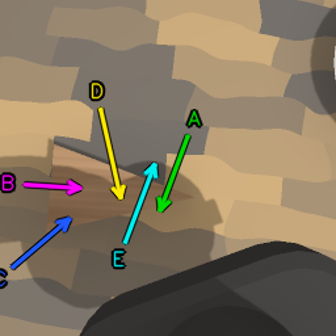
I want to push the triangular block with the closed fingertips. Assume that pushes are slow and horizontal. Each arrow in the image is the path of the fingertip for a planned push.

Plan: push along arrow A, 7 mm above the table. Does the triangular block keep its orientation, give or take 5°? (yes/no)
no
